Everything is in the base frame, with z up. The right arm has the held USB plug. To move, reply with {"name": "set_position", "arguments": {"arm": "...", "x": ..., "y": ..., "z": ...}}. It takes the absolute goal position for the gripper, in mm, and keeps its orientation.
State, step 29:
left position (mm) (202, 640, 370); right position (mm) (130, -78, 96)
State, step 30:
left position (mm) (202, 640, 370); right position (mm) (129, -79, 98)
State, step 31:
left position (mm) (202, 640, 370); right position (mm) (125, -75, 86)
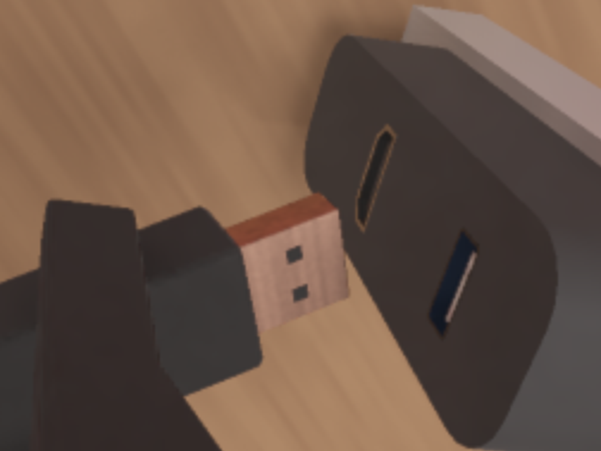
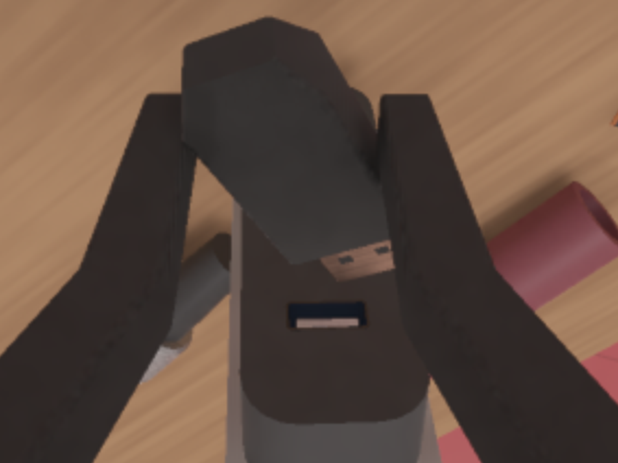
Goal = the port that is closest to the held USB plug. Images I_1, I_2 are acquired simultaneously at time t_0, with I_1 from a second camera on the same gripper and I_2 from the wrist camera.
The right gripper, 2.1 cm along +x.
{"name": "set_position", "arguments": {"arm": "right", "x": 146, "y": -75, "z": 86}}
